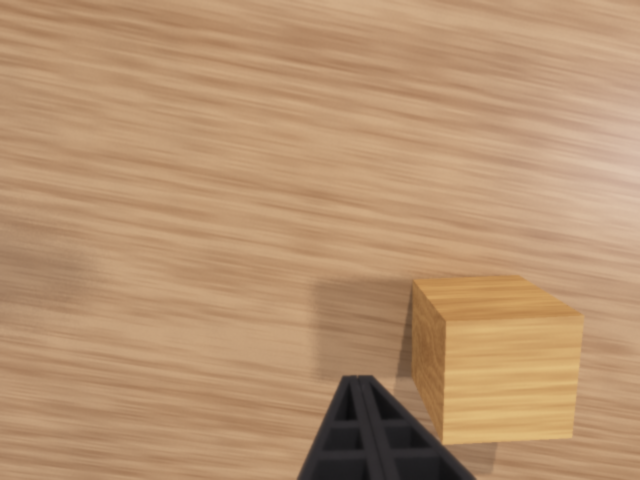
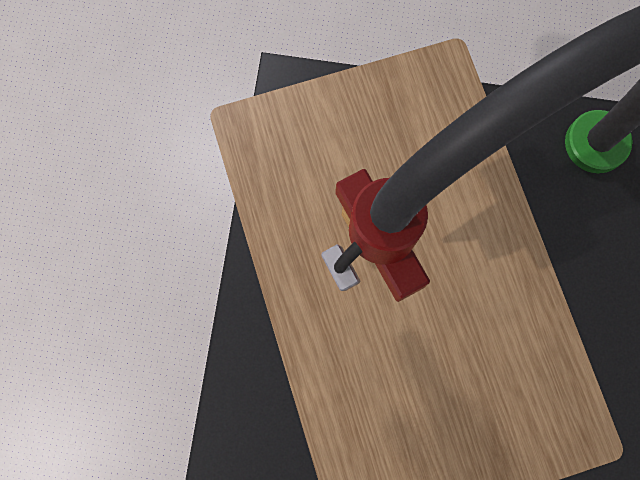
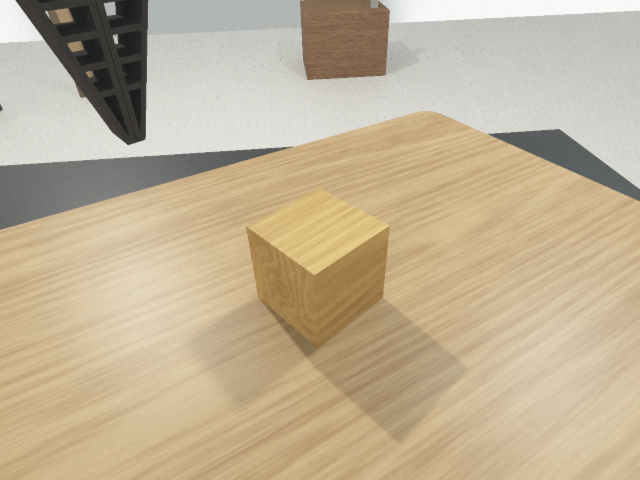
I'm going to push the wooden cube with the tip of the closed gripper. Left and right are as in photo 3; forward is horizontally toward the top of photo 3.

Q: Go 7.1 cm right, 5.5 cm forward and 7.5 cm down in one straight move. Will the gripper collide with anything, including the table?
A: Yes
